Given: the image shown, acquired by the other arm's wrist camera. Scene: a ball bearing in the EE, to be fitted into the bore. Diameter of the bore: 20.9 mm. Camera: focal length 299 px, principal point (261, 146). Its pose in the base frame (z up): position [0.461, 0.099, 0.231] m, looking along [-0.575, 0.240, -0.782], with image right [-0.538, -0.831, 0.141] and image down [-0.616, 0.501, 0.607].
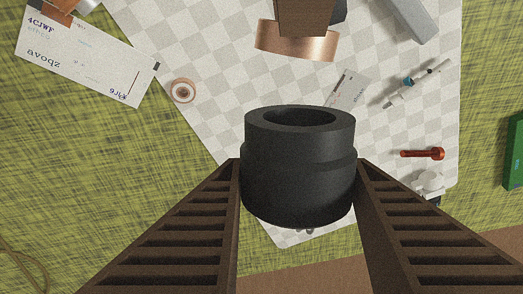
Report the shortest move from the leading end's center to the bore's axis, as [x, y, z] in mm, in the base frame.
[-2.3, -1.9, -2.6]
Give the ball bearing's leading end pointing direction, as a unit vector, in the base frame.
[-0.69, 0.68, 0.24]
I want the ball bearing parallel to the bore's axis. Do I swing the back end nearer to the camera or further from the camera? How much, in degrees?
0.7 deg further
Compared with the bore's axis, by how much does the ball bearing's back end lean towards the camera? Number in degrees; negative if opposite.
0.7
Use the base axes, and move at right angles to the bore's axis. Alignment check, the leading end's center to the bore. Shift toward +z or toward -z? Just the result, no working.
-z
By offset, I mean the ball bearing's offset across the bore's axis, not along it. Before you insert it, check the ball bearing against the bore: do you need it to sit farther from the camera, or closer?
Farther
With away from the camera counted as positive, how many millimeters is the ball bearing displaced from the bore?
-3.4 mm
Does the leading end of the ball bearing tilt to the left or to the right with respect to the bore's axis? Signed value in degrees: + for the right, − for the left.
-9.4
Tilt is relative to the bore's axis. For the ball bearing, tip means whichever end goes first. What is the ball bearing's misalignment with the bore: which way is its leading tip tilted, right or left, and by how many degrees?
Left, 9.4 degrees
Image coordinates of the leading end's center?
(293, 54)
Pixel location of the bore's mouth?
(298, 116)
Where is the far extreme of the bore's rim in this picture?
(298, 108)
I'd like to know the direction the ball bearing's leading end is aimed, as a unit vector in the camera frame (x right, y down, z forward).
[-0.16, 0.91, 0.37]
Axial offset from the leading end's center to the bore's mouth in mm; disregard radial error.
17.2 mm
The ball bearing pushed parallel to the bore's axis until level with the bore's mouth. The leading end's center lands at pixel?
(291, 119)
